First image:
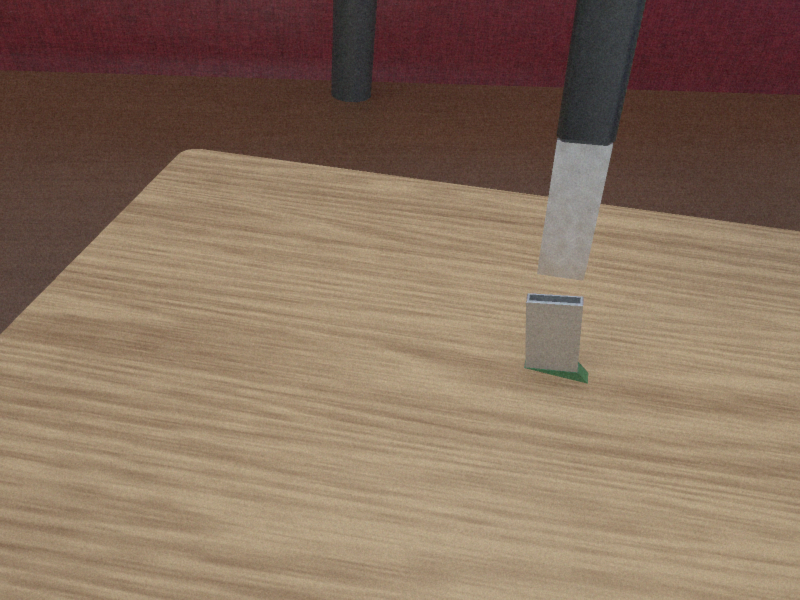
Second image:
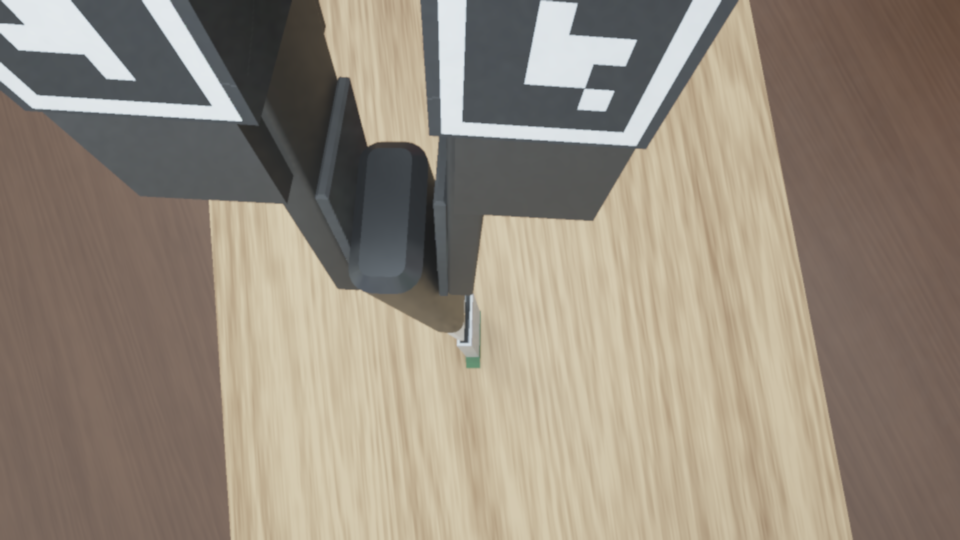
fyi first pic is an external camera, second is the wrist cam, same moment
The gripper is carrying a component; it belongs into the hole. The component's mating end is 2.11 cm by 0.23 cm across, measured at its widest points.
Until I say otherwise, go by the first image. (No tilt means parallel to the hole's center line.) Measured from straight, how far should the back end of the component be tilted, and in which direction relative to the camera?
2.2°, toward the camera
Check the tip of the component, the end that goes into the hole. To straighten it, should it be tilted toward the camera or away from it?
Away from it
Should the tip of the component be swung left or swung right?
It should be swung right.
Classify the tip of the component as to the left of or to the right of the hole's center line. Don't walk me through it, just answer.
right
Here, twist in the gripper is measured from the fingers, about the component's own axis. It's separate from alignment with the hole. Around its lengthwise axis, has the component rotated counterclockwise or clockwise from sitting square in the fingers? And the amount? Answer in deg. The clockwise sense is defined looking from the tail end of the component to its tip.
0.5° counterclockwise
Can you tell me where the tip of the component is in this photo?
[560, 276]
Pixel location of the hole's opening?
[554, 298]
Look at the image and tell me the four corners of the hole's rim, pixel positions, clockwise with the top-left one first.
[529, 294], [580, 297], [580, 303], [528, 300]
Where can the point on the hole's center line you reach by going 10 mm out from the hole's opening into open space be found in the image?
[555, 281]
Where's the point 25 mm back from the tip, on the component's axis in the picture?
[568, 229]
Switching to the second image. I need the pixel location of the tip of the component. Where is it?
[463, 317]
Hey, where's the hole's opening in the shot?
[465, 318]
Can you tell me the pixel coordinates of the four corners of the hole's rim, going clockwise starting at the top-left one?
[461, 294], [470, 294], [469, 343], [459, 343]
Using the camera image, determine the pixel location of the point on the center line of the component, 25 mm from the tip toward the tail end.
[458, 311]
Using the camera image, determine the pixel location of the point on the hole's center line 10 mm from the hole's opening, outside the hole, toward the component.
[462, 314]
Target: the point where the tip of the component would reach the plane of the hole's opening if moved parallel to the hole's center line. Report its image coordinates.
[466, 322]
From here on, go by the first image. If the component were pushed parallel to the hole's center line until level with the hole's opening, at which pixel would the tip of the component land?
[558, 298]
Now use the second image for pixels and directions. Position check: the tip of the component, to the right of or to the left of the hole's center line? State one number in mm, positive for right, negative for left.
0.5
